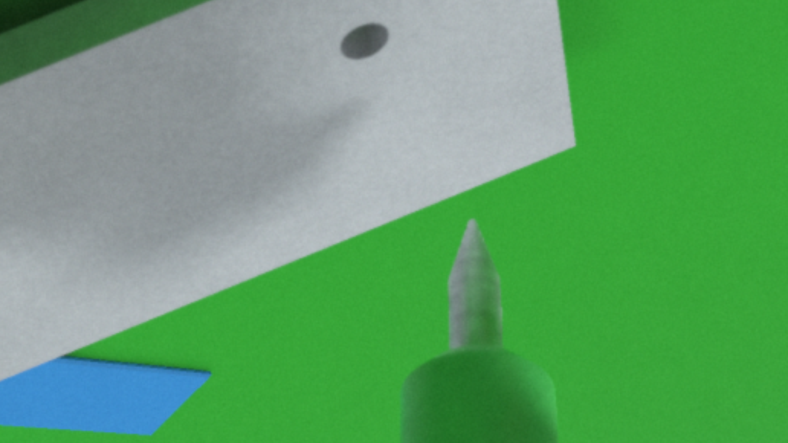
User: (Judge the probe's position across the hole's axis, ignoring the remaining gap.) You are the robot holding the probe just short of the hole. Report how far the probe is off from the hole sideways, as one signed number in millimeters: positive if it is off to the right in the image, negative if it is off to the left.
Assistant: +2 mm
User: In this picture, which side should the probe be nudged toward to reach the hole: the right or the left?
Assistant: It should be nudged toward the left.
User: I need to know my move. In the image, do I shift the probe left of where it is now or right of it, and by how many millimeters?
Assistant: Left of it, 2 mm
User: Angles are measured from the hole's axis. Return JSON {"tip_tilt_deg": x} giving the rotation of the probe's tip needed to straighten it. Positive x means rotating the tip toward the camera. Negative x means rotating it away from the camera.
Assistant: {"tip_tilt_deg": 12}
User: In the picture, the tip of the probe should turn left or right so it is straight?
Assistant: left
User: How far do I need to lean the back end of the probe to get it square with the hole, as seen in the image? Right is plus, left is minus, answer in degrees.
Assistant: 18°
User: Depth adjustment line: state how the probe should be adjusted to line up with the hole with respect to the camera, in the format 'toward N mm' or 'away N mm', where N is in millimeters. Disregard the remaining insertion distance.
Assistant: toward 3 mm
